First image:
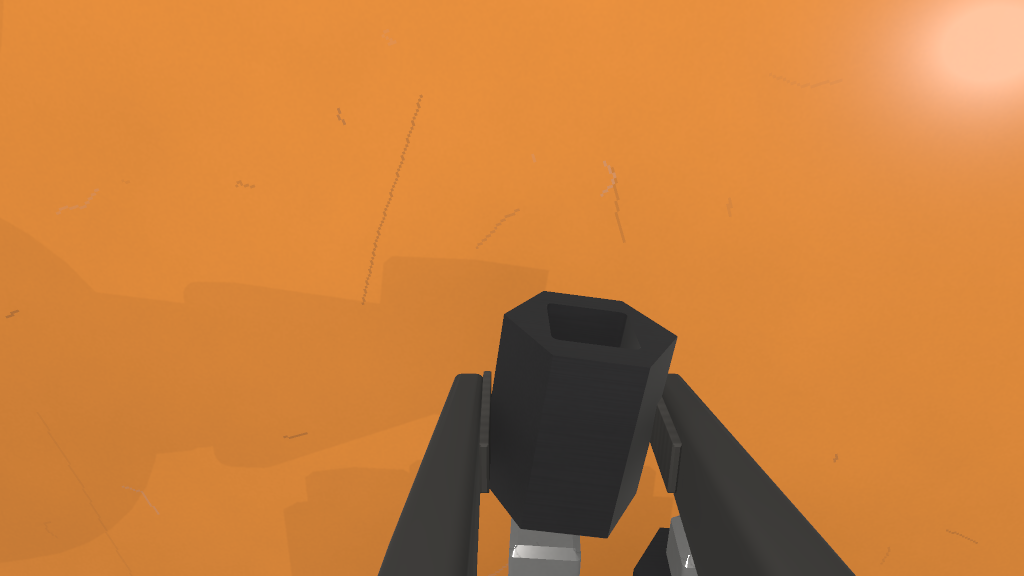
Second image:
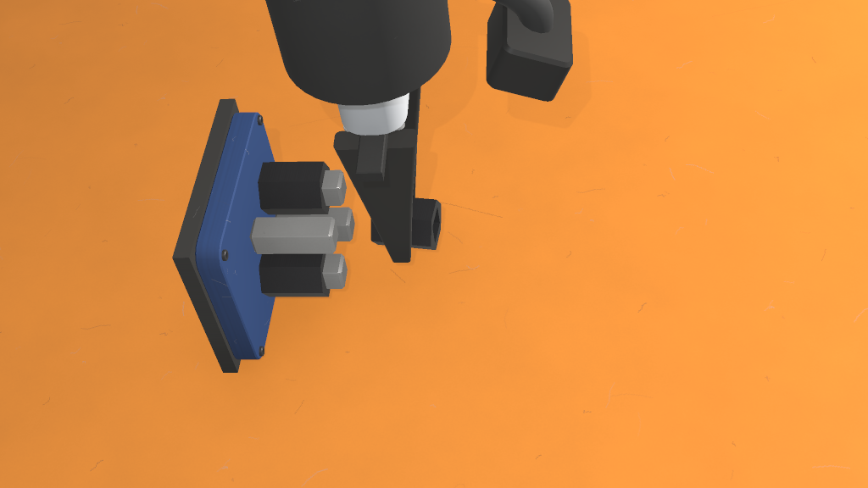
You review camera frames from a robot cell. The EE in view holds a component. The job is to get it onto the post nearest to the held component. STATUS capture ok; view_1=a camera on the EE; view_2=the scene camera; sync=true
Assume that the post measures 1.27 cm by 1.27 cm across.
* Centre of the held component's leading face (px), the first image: (557, 485)
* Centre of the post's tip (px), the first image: (545, 526)
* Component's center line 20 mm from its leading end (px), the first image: (579, 382)
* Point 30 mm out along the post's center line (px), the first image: (553, 383)
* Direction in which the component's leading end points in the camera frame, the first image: [-0.14, 0.92, 0.37]
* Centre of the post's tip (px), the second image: (352, 224)
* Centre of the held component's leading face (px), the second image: (376, 219)
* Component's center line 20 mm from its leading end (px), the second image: (416, 223)
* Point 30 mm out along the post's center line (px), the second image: (411, 223)
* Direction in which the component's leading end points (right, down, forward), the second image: [-0.98, -0.09, 0.19]
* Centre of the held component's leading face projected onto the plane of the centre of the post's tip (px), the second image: (350, 220)
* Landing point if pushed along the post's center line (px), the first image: (554, 547)

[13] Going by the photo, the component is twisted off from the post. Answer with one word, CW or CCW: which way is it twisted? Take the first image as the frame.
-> CCW

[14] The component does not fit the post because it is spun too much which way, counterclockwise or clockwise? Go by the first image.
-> counterclockwise

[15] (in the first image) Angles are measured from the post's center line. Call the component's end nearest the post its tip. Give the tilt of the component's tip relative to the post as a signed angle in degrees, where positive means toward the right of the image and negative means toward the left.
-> -7°

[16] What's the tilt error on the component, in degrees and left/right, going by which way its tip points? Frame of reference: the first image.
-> 7° left

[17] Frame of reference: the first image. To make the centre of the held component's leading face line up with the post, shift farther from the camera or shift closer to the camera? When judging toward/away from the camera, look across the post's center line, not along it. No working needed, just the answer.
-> Farther

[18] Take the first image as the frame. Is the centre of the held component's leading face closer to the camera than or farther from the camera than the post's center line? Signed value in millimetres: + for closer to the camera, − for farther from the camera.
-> 4.9

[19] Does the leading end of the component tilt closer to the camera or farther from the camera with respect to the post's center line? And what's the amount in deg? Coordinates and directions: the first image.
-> 1° closer

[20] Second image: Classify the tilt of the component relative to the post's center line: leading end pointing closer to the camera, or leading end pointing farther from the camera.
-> Farther

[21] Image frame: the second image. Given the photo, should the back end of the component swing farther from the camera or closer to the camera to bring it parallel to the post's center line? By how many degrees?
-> 4° farther

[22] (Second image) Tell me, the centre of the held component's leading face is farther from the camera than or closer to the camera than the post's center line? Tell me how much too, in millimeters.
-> 4.8 mm closer

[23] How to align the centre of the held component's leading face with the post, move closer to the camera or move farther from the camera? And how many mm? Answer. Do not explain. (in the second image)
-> 4.8 mm farther
